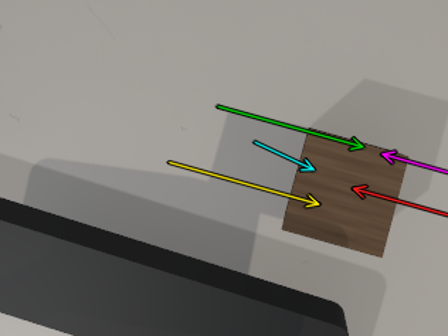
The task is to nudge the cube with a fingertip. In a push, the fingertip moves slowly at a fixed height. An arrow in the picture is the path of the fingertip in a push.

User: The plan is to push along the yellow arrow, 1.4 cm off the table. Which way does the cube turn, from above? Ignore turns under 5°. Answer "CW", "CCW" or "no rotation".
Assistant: CCW

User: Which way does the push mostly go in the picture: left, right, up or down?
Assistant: right

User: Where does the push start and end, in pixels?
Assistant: From [168, 162] to [318, 204]
